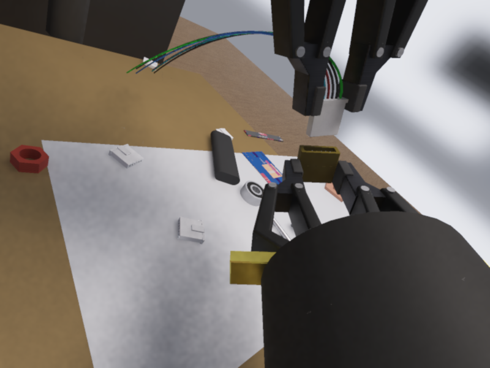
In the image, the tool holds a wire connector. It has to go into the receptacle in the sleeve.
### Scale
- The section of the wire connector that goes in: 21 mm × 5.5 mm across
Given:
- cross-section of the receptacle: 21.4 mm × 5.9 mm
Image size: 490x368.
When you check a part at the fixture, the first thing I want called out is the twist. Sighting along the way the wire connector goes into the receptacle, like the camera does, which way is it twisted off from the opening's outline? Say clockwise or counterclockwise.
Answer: counterclockwise

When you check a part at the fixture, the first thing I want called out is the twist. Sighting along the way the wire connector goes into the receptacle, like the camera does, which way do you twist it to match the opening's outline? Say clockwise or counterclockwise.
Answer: clockwise

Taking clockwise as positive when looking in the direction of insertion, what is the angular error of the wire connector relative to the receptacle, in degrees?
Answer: -18°
